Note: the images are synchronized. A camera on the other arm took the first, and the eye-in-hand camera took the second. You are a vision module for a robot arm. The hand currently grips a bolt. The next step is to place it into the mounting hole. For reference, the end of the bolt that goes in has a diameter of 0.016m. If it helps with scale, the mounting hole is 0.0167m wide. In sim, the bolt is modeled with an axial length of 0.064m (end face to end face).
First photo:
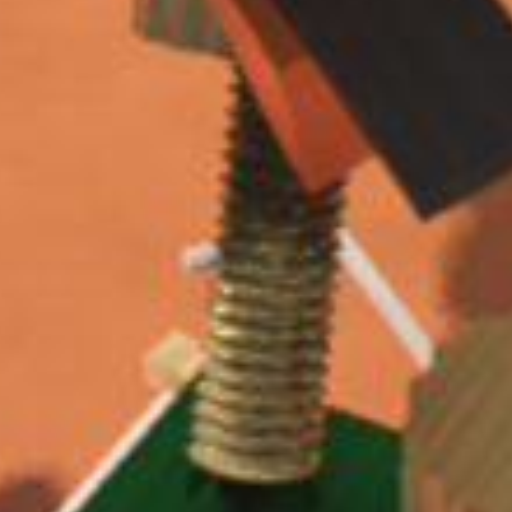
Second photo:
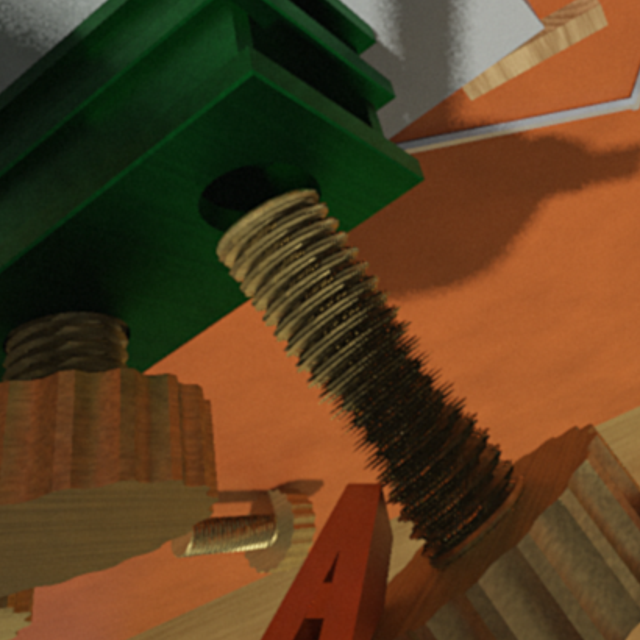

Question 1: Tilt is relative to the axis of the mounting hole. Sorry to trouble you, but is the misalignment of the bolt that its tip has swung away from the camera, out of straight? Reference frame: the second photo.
No

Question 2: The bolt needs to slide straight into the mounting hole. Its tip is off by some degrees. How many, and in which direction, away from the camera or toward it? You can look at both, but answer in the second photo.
17 degrees, toward the camera.

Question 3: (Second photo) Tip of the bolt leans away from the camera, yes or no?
No

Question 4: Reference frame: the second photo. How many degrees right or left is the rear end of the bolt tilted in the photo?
23° right.

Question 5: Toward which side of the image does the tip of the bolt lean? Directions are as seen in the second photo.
Left

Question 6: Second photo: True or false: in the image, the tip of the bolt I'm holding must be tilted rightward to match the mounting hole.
True
